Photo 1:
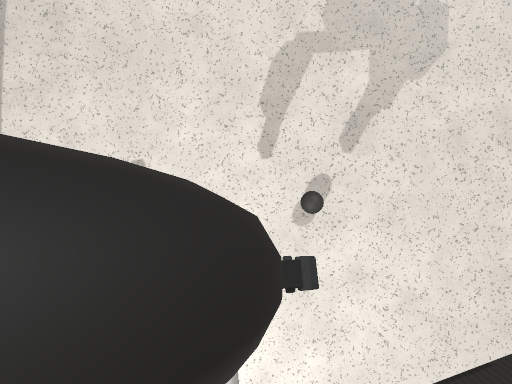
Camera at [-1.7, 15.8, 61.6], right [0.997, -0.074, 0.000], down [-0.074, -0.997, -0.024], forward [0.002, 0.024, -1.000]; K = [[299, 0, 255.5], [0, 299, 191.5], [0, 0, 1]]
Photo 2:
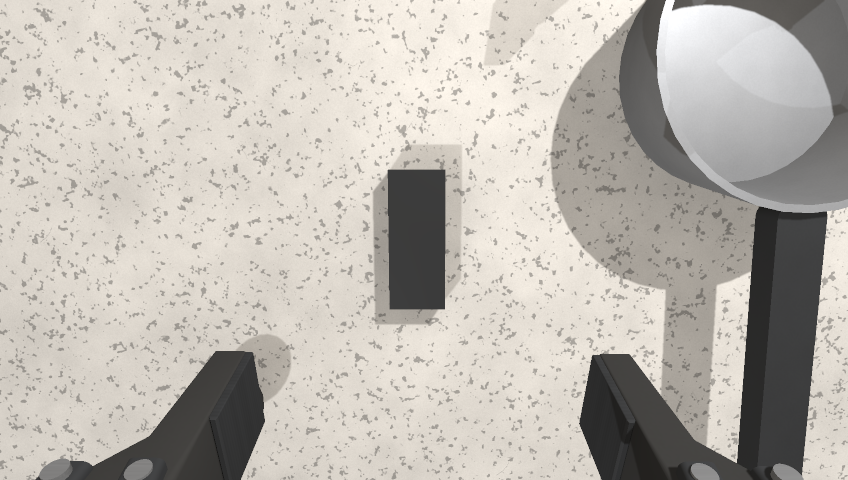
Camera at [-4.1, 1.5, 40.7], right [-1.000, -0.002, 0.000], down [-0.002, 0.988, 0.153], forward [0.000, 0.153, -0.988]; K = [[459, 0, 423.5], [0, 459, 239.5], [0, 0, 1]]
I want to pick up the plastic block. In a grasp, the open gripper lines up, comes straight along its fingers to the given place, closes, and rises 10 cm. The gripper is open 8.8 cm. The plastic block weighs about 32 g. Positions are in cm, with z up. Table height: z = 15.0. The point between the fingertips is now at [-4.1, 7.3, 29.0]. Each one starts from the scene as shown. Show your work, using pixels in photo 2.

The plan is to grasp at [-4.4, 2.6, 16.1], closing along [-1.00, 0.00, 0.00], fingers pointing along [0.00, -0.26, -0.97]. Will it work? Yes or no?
Open fingertips: [346, 191] and [511, 191]
Their height above the table: 1.1 cm
Way in: clear.
The fingers overlap it by 0.8 cm from their tips.
Width at the pads: 3.1 cm
Once gripped, the pads press on it head-on.
Weight: about 32 g
Center of mass: [417, 238]
The pads can hold that.
Answer: Yes

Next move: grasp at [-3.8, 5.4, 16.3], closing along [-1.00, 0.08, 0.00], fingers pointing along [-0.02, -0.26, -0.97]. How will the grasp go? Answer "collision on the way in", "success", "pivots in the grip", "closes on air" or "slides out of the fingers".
Open fingertips: [336, 237] and [499, 250]
Their height above the table: 1.3 cm
Way in: clear.
The fingers overlap it by 0.6 cm from their tips.
Width at the pads: 3.1 cm
Once gripped, the pads press on it about 10° from head-on.
Weight: about 32 g
Center of mass: [417, 238]
The pads can hold that.
Answer: success

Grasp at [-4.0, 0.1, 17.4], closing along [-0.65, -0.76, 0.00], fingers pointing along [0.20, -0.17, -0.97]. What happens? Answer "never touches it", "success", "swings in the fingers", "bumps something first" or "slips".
Open fingertips: [365, 207] and [481, 70]
Their height above the table: 2.4 cm
Way in: clear.
Between the pads: nothing. They close 0.5 cm short of it.
Answer: never touches it

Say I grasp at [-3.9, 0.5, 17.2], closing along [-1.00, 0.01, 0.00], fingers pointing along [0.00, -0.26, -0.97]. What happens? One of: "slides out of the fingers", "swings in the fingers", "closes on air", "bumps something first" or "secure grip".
Open fingertips: [333, 148] and [508, 150]
Their height above the table: 2.2 cm
Way in: clear.
Between the pads: nothing. They close 0.4 cm short of it.
Answer: closes on air

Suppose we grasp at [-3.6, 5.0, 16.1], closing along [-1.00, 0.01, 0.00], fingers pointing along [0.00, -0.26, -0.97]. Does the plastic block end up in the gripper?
Open fingertips: [332, 234] and [495, 235]
Their height above the table: 1.1 cm
Way in: clear.
The fingers overlap it by 0.8 cm from their tips.
Width at the pads: 2.9 cm
Once gripped, the pads press on it head-on.
Weight: about 32 g
Center of mass: [417, 238]
The pads can hold that.
Answer: Yes

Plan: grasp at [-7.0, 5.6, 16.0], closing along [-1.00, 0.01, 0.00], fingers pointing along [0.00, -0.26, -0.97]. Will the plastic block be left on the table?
Open fingertips: [396, 245] and [557, 246]
Their height above the table: 1.0 cm
Way in: a finger hits the plastic block at [389, 271].
Answer: Yes

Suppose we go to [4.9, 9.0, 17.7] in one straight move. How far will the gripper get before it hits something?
Path of the gripper's tip: [422, 388] to [250, 315]
Height above the table: 14.0 cm to 2.7 cm
Nothing is in the way.
Answer: All the way
